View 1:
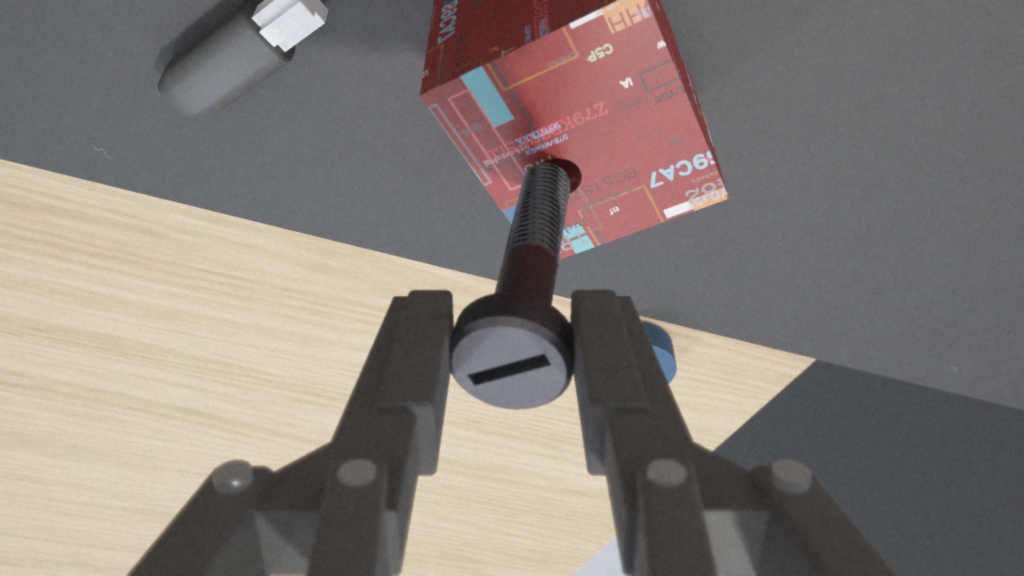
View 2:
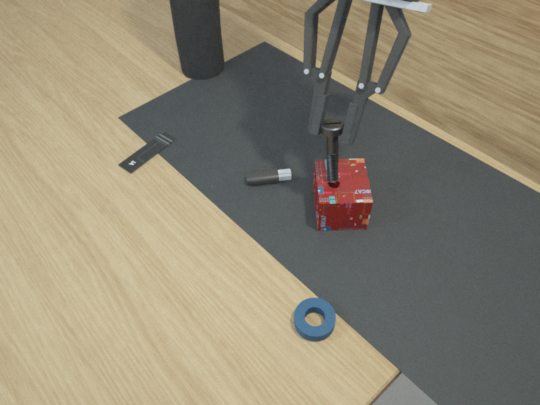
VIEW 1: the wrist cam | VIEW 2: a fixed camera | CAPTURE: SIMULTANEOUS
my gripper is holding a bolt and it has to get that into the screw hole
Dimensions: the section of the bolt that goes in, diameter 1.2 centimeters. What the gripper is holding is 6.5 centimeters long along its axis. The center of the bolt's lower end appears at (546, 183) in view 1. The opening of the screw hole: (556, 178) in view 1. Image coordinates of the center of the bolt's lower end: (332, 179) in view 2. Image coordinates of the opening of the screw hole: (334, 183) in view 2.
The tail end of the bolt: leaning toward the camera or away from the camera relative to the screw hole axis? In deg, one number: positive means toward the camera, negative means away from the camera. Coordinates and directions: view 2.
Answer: -11
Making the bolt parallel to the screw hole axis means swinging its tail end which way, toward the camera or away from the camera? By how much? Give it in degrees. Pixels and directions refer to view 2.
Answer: Toward, 11 degrees
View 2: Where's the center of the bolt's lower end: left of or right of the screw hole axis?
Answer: Left
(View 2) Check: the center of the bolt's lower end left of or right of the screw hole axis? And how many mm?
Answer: Left, 2.1 mm
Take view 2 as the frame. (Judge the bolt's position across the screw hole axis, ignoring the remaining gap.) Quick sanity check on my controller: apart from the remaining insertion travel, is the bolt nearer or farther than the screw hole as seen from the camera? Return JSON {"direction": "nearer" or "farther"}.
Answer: {"direction": "farther"}
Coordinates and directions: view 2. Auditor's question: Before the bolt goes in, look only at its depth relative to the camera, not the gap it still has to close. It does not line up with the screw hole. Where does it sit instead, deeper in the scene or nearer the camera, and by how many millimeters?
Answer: Deeper in the scene, 2.3 mm
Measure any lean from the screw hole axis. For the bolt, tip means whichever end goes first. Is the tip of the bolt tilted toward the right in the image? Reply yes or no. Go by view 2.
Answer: yes
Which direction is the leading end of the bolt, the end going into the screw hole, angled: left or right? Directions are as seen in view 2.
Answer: right
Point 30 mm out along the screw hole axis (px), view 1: (562, 264)
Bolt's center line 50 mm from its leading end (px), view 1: (519, 315)
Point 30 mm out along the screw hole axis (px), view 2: (336, 163)
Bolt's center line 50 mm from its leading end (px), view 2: (332, 137)
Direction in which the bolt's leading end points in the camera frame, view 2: [0.09, 0.78, 0.62]
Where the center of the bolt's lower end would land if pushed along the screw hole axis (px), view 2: (332, 181)
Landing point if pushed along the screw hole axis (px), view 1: (546, 173)
